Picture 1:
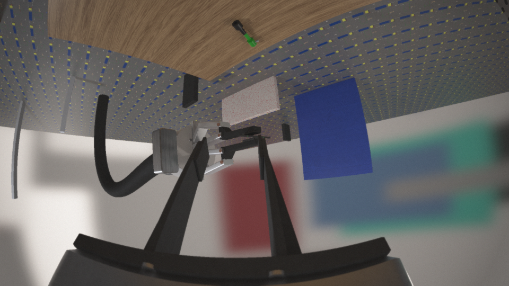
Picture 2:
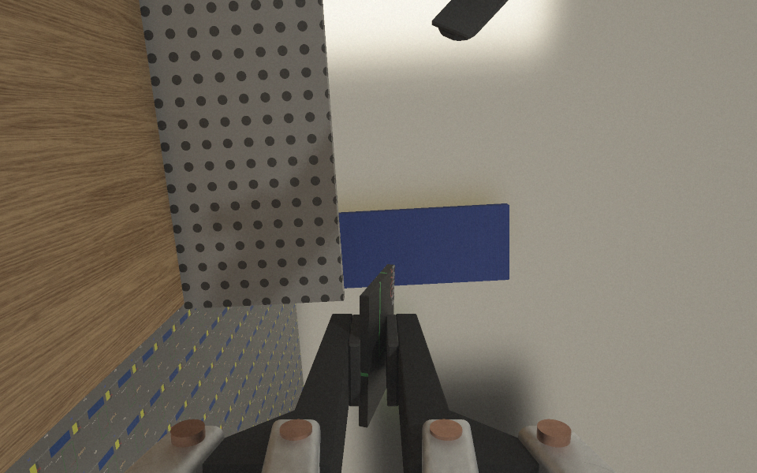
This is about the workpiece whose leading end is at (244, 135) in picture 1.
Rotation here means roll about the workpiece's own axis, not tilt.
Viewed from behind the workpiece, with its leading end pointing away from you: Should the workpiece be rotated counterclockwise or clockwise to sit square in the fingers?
clockwise
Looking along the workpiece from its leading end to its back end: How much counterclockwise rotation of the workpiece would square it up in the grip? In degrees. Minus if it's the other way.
15.0
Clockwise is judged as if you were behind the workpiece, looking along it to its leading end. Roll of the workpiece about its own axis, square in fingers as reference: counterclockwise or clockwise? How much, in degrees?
counterclockwise, 15.0°
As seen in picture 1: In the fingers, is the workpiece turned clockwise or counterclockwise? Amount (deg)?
clockwise, 15.0°
